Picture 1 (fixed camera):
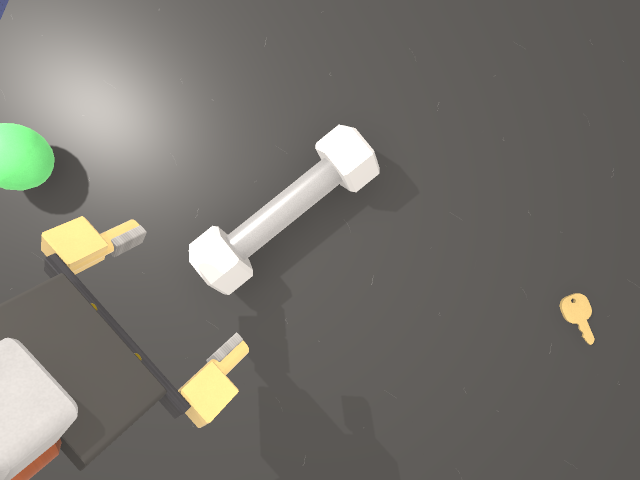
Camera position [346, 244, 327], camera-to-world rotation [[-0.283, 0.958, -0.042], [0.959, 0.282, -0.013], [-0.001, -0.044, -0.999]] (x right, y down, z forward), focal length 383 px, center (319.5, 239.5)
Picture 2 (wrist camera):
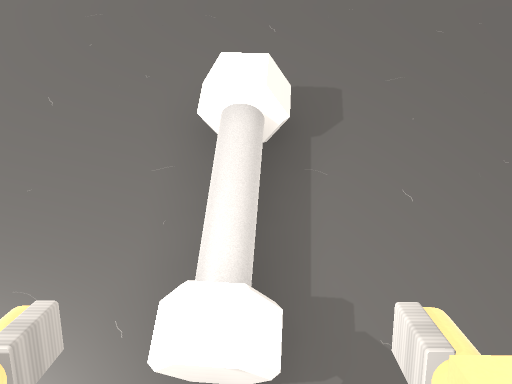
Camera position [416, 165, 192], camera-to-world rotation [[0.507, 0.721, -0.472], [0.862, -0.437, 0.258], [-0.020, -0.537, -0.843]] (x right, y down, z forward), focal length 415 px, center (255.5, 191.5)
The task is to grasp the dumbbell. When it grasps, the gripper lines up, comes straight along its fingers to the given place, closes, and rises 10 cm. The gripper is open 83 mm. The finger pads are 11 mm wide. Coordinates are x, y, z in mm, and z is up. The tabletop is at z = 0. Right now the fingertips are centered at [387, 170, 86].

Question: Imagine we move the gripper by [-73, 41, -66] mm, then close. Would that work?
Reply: Yes.
